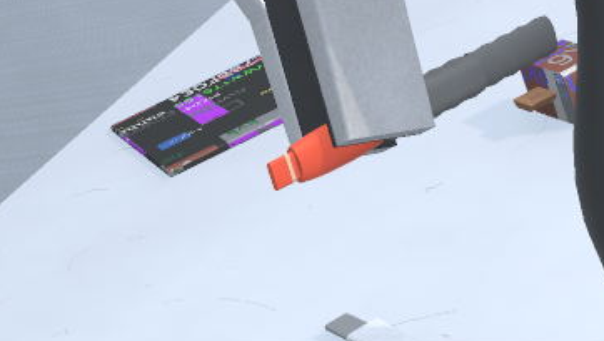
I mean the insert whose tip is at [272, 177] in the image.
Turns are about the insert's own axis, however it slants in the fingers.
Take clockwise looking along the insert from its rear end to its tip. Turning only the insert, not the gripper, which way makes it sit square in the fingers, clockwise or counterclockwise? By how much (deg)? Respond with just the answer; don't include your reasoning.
clockwise, 15 deg
